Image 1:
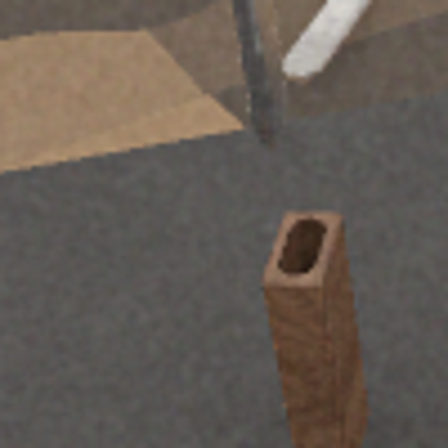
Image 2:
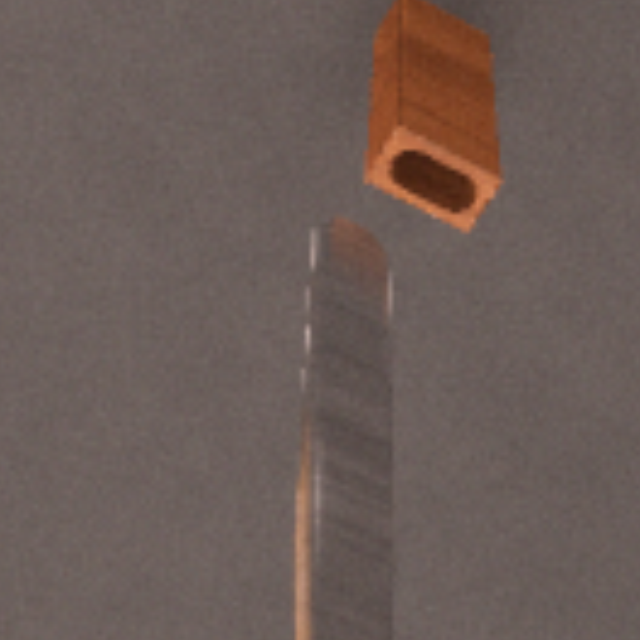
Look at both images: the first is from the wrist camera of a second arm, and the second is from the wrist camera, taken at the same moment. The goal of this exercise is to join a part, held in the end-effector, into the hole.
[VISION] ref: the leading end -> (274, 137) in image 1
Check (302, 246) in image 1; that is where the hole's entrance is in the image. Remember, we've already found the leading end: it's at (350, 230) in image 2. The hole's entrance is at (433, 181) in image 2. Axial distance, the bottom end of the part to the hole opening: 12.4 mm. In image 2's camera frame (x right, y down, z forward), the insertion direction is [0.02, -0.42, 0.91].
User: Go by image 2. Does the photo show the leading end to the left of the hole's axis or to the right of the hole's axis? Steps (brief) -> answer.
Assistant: Leading end at (350, 230), hole at (433, 181)
Gap along the axis ≈ 12.4 mm
Pushed straight in, it lands at (355, 177)
Its miss has a component of 78.7 px to the left
Scale that way ≈ 8.66 px/mm
Offset = 78.7 / 8.66 = 9.1 mm
So: left

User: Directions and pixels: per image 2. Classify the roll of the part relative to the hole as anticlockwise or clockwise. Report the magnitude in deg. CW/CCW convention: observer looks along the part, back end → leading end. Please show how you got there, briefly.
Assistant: Across its leading end, its midline runs from (329, 219) to (372, 240)
Matched to the hole, that would run from (329, 219) to (372, 240)
So it's rolled about 0°
So: 0°

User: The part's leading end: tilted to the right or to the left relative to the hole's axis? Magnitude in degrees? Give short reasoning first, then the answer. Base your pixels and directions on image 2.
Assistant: Leading end at (350, 230)
50 mm back along its center line: (345, 525)
If it were straight, that would be at (327, 522)
The difference has a component of 17.7 px to the right
At about 12.01 px/mm, that's 17.7 / 12.01 = 1.5 mm
Its back end leans asin(1.5 / 50) = 2° that way, so its leading end points to the left
So: left, 2°

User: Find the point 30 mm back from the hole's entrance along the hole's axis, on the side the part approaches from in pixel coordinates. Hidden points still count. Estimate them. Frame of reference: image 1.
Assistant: (274, 72)

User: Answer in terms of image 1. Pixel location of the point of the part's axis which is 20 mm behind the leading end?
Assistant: (255, 19)

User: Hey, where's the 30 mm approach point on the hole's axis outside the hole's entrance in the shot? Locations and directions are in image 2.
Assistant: (434, 319)

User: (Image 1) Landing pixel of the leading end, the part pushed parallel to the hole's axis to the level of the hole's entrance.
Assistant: (286, 204)
